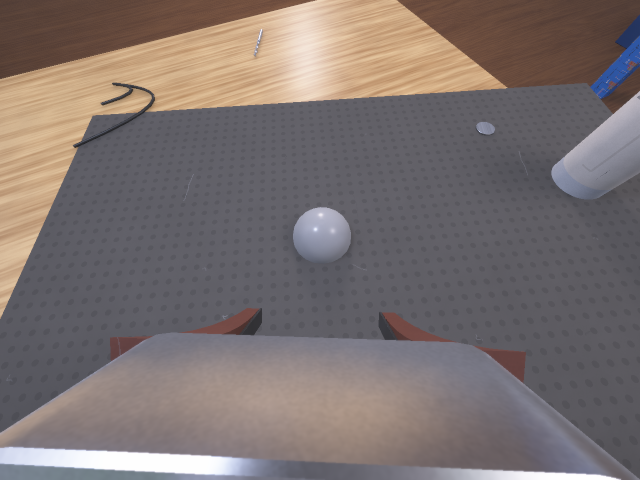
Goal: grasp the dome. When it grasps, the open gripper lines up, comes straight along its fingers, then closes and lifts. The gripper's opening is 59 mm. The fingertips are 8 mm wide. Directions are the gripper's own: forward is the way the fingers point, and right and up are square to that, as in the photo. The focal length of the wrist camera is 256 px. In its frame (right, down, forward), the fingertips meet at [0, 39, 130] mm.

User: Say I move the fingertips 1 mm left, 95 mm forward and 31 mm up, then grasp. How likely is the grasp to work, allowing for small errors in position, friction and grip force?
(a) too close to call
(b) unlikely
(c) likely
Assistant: a

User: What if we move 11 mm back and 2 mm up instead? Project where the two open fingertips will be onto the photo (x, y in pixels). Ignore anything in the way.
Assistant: [256, 320] and [383, 324]

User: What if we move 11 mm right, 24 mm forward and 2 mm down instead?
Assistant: [290, 304] and [388, 307]

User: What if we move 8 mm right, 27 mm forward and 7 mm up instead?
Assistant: [287, 288] and [384, 291]

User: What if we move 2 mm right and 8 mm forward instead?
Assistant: [268, 309] and [378, 313]

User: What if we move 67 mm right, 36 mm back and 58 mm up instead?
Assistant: [429, 196] and [605, 199]

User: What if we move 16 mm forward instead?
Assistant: [269, 305] and [373, 308]

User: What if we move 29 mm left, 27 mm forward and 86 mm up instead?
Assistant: [226, 155] and [326, 156]
